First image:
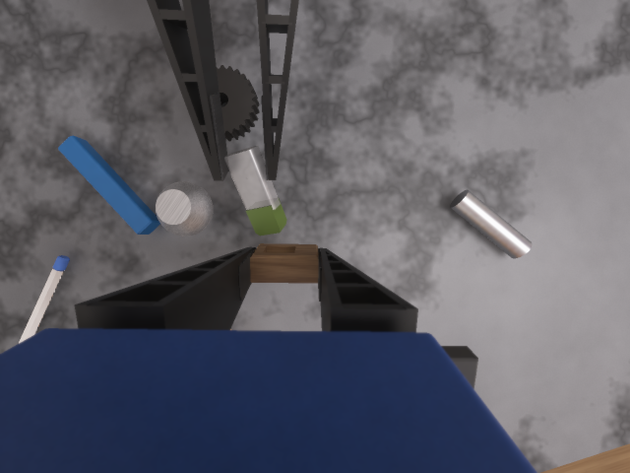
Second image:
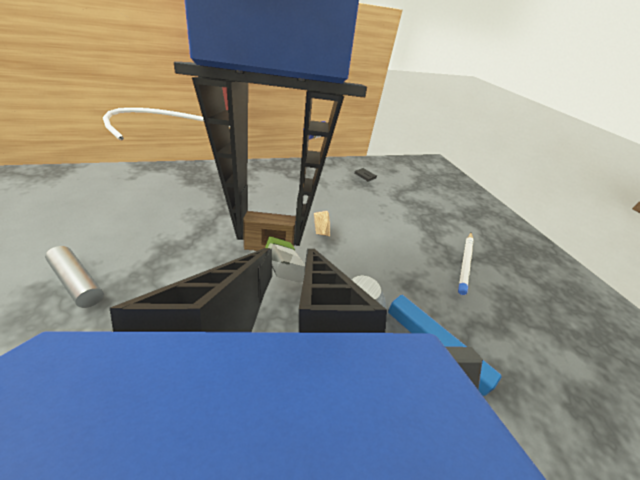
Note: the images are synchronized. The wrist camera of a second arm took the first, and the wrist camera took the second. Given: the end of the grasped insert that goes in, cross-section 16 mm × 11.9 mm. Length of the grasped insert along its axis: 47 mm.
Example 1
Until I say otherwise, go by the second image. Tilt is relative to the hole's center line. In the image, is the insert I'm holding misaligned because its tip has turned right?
No

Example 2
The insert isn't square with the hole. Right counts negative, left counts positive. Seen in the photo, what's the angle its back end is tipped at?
-15°

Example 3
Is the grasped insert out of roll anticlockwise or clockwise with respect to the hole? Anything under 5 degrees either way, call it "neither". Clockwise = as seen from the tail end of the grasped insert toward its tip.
Clockwise

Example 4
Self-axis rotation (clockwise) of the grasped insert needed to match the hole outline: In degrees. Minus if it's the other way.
-18

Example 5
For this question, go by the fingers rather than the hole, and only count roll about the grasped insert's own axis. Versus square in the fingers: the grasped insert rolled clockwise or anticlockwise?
Clockwise

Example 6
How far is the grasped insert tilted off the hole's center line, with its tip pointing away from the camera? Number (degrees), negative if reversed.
16

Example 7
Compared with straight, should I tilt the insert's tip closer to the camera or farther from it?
Closer to the camera.

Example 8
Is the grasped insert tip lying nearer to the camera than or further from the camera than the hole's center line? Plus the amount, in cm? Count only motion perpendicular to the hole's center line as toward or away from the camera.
0.13 cm nearer

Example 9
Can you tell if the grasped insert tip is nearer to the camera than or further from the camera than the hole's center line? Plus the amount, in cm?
0.13 cm nearer
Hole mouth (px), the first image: [280, 249]
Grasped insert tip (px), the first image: [273, 230]
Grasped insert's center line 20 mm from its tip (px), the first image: [260, 199]
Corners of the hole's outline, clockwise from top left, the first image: [266, 245], [295, 246], [294, 253], [262, 252]
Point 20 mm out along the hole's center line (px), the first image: [279, 216]
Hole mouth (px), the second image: [273, 238]
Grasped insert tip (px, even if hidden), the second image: [276, 245]
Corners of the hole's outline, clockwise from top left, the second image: [261, 228], [286, 231], [285, 247], [261, 245]
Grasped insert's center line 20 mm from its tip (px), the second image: [282, 255]
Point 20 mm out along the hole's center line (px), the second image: [269, 251]
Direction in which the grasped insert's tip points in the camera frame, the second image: [-0.33, -0.30, 0.90]
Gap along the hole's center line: 1.18 cm
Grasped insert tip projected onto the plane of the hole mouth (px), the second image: [278, 238]
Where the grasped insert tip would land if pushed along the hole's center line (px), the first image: [273, 249]
